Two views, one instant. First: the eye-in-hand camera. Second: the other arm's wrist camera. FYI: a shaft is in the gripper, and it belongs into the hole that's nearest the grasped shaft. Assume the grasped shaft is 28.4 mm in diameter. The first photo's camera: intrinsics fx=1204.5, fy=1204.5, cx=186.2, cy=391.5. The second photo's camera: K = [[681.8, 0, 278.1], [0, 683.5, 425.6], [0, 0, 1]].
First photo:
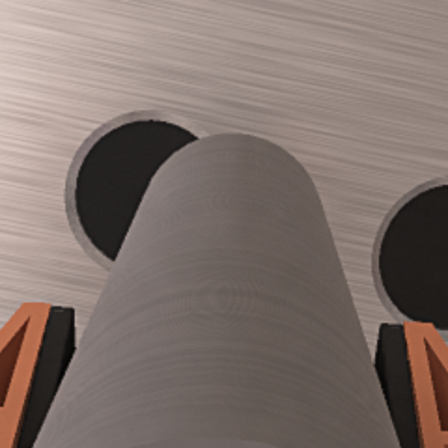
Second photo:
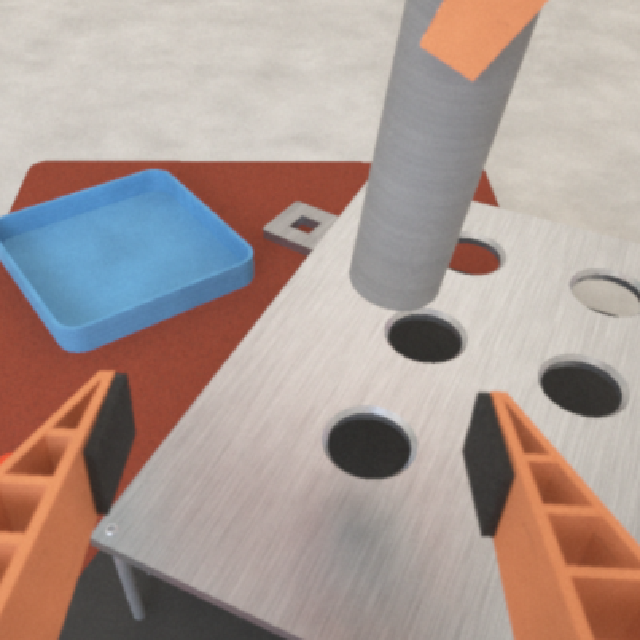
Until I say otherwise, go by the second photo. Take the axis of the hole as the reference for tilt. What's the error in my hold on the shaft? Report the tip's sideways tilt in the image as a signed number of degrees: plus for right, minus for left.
-5°
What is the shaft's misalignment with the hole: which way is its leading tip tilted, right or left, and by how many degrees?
Left, 5 degrees
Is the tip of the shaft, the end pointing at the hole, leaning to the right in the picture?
No
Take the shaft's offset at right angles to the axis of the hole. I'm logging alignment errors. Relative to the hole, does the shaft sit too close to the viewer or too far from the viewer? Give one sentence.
It sits too far from the viewer.
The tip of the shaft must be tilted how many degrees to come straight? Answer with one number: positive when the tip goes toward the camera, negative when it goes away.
+5°
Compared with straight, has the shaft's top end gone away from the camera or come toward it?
Toward
